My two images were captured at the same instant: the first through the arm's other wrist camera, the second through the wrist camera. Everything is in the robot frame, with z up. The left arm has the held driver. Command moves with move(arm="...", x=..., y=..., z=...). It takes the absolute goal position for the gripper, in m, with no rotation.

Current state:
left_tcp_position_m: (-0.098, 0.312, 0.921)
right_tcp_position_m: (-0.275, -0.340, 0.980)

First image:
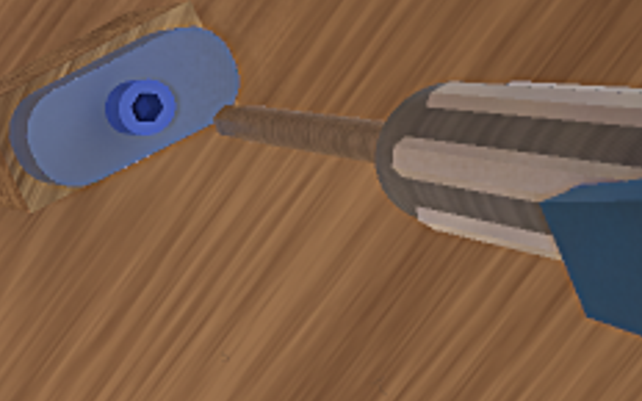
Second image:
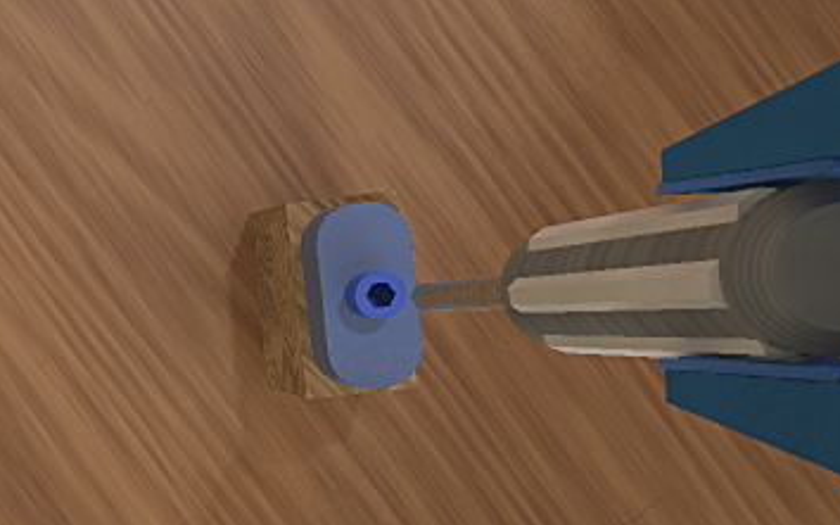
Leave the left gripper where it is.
move(arm="left", x=-0.098, y=0.312, z=0.921)
